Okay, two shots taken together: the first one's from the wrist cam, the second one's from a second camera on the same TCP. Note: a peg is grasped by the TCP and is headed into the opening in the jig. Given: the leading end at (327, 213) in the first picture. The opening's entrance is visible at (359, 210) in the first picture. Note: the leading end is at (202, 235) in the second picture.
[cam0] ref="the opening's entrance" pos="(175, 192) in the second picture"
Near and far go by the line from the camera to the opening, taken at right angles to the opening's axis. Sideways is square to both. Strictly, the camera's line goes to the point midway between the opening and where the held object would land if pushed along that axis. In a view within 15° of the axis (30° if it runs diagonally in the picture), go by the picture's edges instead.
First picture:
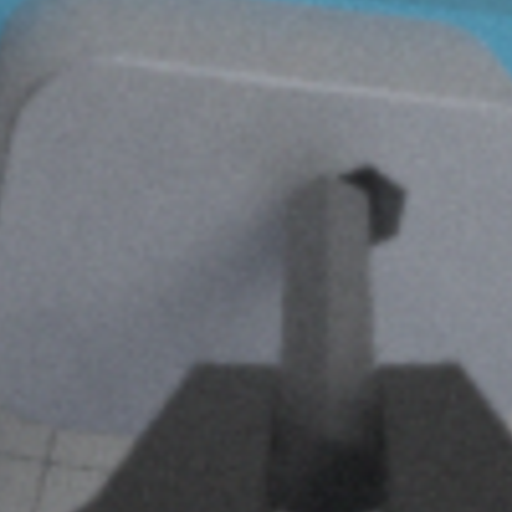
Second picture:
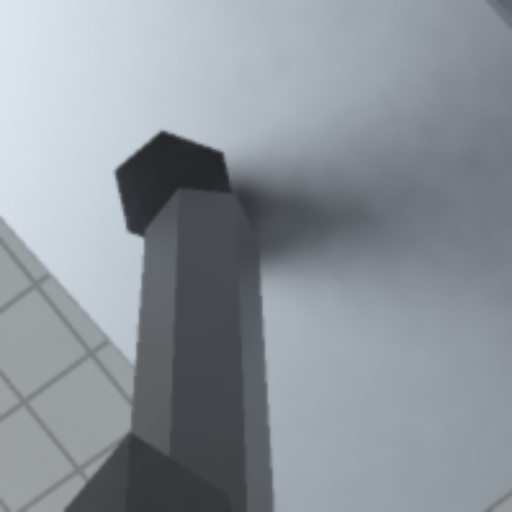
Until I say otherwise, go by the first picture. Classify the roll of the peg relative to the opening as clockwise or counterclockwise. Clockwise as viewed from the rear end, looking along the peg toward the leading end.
counterclockwise

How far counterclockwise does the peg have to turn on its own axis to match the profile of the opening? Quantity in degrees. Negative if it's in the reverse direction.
-11

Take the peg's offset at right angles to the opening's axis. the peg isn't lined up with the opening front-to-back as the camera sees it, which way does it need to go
back, away from the camera

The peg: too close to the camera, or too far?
Too close

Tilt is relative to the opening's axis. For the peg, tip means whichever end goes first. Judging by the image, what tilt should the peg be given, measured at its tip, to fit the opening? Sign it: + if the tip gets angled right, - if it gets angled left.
-9°

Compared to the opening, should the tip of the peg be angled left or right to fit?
Left.

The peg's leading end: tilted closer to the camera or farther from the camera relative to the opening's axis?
farther

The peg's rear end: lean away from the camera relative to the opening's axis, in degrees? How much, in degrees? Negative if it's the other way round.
-6
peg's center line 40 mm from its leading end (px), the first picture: (327, 419)
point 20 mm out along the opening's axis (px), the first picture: (408, 306)
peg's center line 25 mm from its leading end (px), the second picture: (200, 448)
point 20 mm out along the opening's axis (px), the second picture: (127, 298)
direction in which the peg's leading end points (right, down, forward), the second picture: [0.00, -0.28, 0.96]
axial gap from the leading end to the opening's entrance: 1.7 mm
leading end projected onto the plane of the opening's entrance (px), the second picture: (205, 227)
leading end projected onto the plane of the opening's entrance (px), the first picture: (324, 205)
